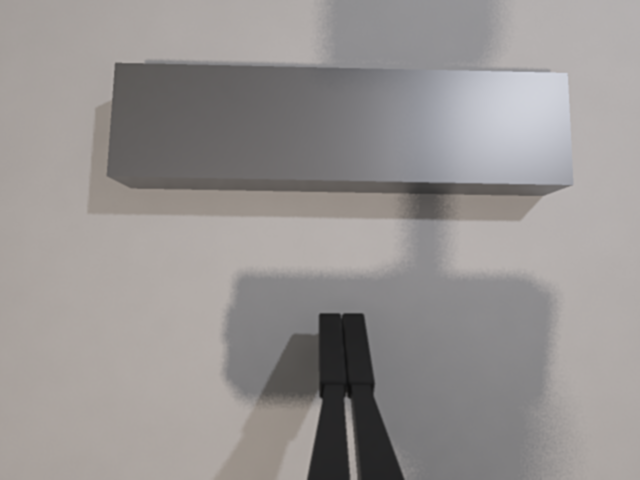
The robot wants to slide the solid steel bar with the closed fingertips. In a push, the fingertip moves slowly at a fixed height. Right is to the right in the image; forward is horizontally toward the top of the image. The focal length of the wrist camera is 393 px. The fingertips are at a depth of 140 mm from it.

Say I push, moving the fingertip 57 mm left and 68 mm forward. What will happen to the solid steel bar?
It slides, and turns clockwise by about 10° (seen from above).

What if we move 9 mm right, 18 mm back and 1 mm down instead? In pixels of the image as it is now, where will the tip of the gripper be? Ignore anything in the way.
(366, 372)
